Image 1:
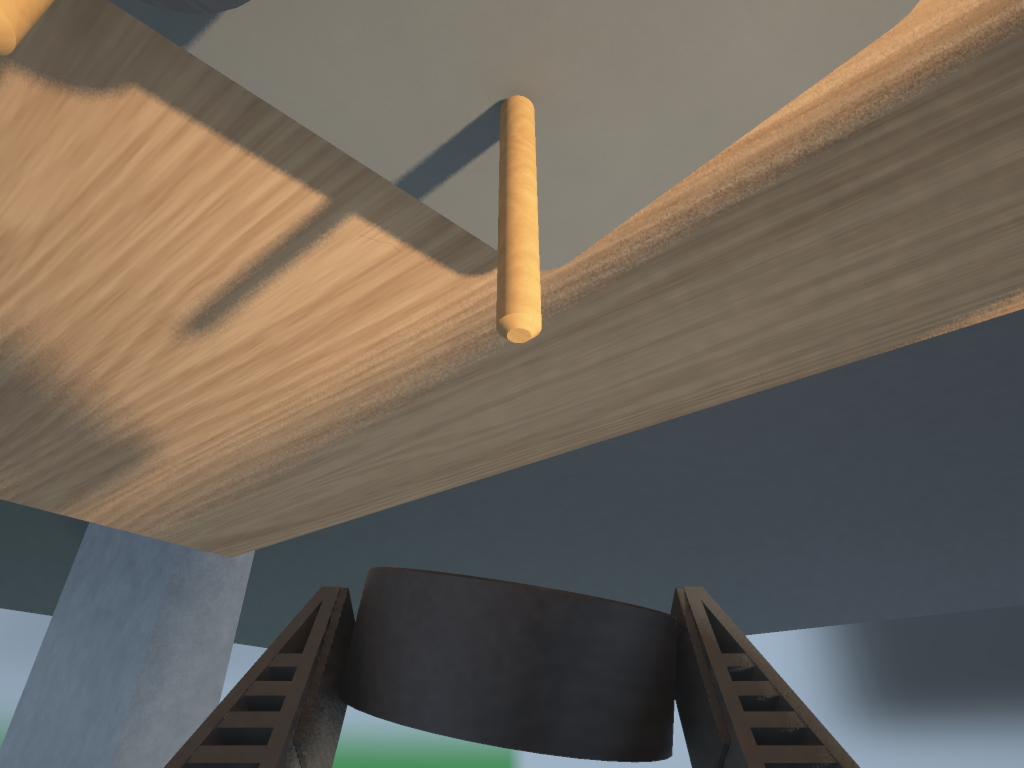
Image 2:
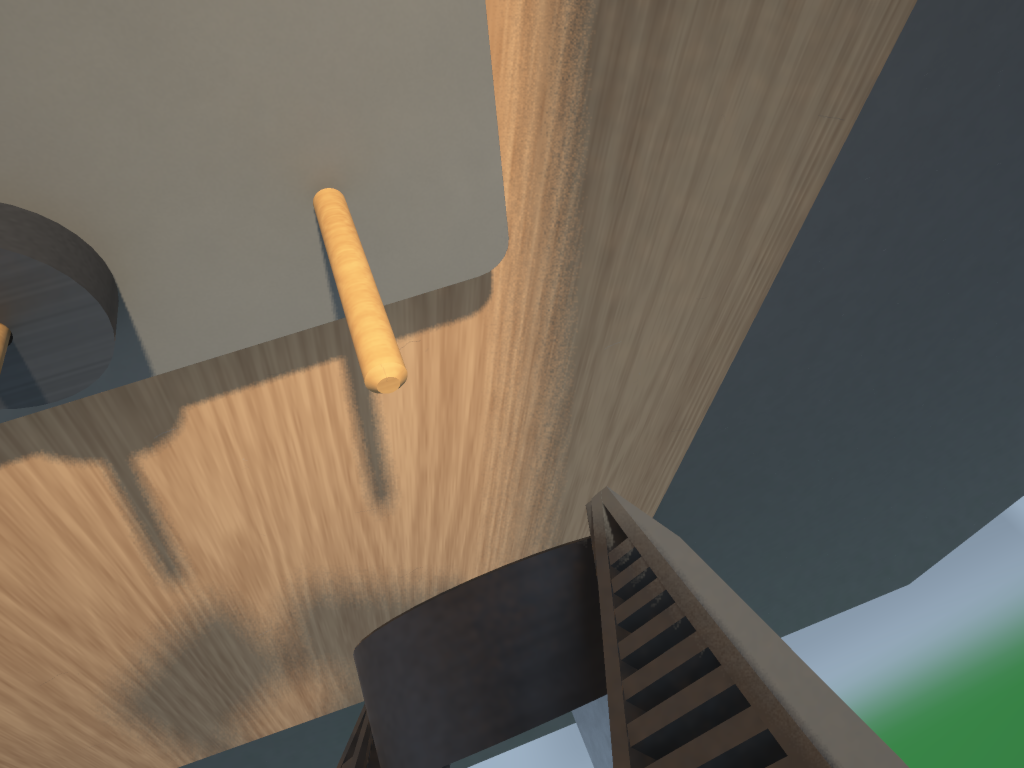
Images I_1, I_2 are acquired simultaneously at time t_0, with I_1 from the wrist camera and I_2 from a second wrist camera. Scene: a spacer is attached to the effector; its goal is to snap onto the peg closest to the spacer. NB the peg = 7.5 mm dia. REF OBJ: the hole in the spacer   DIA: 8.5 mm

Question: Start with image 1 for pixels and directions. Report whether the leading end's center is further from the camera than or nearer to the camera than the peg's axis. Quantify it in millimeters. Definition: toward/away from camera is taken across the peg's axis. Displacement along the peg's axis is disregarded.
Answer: further, 9.3 mm
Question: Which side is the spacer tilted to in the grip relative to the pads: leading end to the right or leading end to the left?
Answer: right
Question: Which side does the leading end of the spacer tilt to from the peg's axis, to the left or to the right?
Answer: right
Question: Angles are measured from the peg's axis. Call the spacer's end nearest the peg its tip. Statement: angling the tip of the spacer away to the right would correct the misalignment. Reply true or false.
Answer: false
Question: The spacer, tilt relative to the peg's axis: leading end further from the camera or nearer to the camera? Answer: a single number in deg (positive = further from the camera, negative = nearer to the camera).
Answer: -10
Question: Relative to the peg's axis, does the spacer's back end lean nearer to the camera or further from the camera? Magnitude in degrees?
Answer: further, 10°
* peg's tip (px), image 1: (519, 335)
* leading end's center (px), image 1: (520, 595)
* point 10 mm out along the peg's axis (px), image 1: (519, 387)
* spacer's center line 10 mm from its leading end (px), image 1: (509, 673)
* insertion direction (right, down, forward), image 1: [0.00, -0.84, 0.54]
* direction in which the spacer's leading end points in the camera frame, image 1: [0.15, -0.91, 0.38]
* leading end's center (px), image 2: (505, 594)
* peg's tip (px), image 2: (388, 385)
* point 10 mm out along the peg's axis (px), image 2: (402, 429)
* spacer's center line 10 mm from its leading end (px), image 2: (532, 667)
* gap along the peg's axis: 38.7 mm
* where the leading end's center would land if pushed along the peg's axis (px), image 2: (431, 398)
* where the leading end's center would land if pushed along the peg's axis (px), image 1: (518, 368)
